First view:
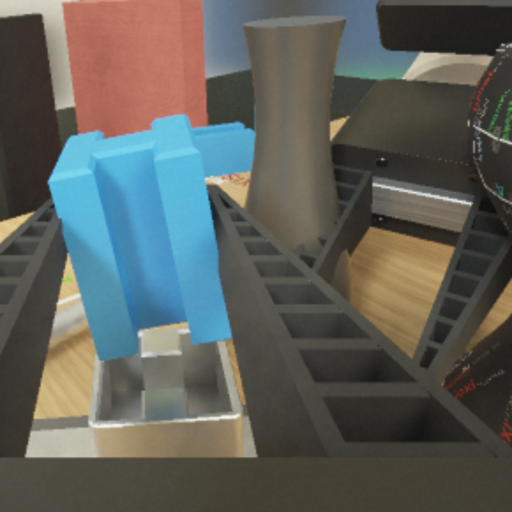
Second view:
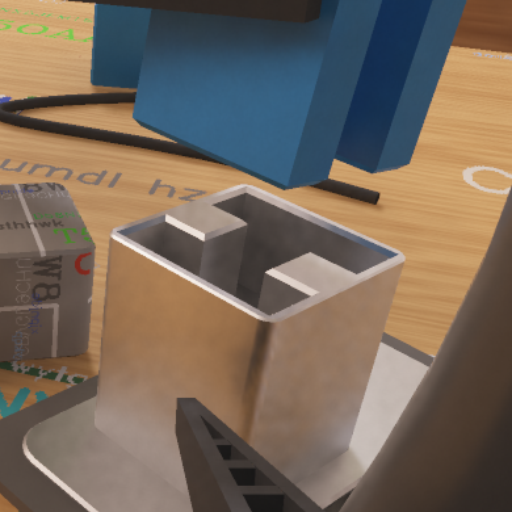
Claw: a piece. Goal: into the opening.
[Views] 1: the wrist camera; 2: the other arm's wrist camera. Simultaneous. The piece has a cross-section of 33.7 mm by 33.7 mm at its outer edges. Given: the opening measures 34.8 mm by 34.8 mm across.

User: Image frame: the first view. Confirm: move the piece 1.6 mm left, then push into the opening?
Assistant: Not yet. Swing the piece's upper end 7 degrees right, pivoting on its lower end. Then make that move, and guide it straight in.
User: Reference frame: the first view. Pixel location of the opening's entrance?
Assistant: (162, 369)
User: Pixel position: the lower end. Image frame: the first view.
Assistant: (163, 314)
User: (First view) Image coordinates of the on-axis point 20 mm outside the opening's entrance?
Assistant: (157, 310)
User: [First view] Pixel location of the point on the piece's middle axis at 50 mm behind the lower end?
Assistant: (125, 143)
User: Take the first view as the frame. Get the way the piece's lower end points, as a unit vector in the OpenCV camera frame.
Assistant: [0.20, 0.92, 0.33]
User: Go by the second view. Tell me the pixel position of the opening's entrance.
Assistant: (256, 242)
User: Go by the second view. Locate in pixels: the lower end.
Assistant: (268, 147)
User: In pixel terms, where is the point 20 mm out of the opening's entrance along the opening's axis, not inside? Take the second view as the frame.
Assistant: (276, 136)
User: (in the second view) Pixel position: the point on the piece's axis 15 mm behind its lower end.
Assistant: (292, 56)
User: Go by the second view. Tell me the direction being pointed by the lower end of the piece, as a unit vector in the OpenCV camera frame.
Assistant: [-0.14, 0.84, 0.53]
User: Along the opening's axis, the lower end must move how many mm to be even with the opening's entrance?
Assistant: 18.5 mm
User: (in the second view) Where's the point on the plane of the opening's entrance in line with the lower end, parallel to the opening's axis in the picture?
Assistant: (250, 245)
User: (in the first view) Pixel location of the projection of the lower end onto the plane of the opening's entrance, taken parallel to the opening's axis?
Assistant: (168, 368)
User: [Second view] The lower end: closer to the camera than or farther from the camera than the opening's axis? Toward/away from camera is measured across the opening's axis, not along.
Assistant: closer
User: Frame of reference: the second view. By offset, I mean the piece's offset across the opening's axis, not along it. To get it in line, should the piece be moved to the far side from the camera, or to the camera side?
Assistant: To the far side from the camera, 1.3 mm.
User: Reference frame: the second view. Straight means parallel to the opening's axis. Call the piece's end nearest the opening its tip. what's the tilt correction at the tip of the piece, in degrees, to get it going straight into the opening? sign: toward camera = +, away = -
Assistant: -5°
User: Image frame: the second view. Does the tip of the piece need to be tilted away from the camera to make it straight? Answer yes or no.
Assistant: yes
